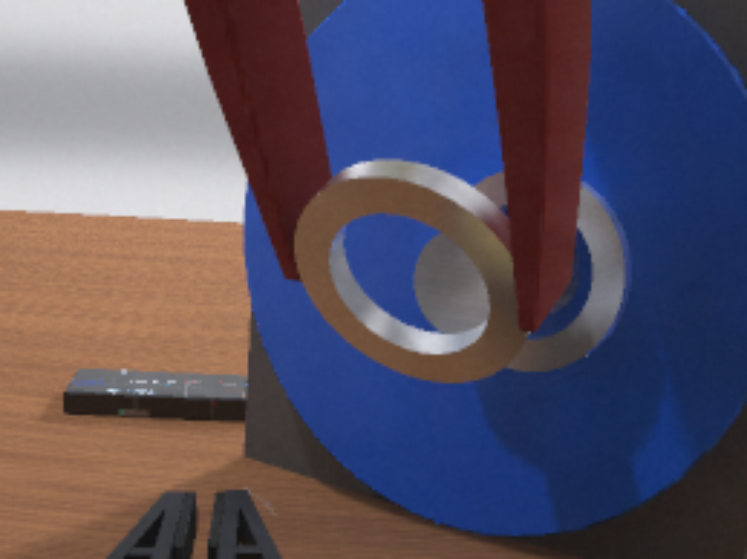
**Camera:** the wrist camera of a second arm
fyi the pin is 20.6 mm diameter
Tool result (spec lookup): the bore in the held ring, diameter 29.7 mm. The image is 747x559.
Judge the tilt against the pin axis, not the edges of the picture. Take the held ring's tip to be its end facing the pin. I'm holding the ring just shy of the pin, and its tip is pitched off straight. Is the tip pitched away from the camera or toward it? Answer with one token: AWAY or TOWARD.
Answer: TOWARD
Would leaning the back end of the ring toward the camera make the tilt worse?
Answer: No
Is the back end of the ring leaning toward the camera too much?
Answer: No
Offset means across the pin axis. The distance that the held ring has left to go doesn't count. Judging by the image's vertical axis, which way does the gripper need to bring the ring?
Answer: Down
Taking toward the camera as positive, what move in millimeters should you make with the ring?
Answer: 1.7 mm
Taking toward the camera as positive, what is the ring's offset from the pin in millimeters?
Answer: -1.7 mm
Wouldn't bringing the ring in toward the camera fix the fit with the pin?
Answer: Yes
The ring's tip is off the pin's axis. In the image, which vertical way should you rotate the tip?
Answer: Down
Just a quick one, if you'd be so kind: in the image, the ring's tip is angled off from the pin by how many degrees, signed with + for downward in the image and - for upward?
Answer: -31°
